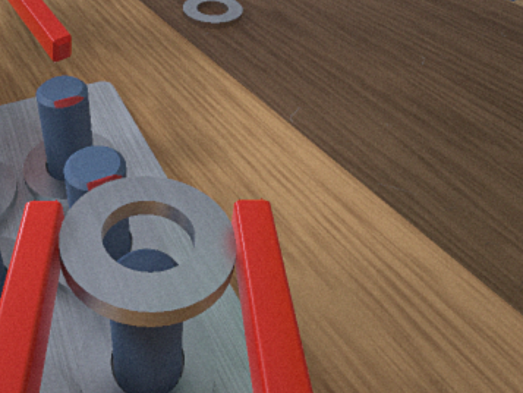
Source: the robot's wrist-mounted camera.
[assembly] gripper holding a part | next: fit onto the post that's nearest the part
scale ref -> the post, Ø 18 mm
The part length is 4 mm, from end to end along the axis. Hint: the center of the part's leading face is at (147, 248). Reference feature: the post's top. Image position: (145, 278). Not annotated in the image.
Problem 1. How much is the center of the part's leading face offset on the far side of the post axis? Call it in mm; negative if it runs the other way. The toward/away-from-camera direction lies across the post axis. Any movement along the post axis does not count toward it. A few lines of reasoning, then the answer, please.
Bottom at (147, 248), post at (145, 278)
Gap along the axis ≈ 13.1 mm
Pushed straight on, it lands at (148, 285)
Its miss has a component of 7.1 px nearer to the camera
Scale that way ≈ 4.05 px/mm
Offset = 7.1 / 4.05 = 1.8 mm
Answer: -1.8
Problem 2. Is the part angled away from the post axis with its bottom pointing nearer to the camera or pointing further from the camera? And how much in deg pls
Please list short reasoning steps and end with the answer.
Bottom at (147, 248)
10 mm back along its center line: (150, 212)
If it were straight, that would be at (146, 216)
The difference has a component of 4.9 px further from the camera
At about 4.01 px/mm, that's 4.9 / 4.01 = 1.2 mm
Its top leans asin(1.2 / 10) = 7° that way, so its bottom points nearer to the camera
Answer: Nearer, 7 degrees
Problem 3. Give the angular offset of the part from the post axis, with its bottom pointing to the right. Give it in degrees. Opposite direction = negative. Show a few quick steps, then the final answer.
Bottom at (147, 248)
10 mm back along its center line: (150, 212)
If it were straight, that would be at (146, 216)
The difference has a component of 3.7 px to the right
At about 4.96 px/mm, that's 3.7 / 4.96 = 0.7 mm
Its top leans asin(0.7 / 10) = 4° that way, so its bottom points to the left
Answer: -4
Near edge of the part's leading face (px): (150, 327)
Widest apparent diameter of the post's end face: 64 px
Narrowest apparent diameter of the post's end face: 58 px
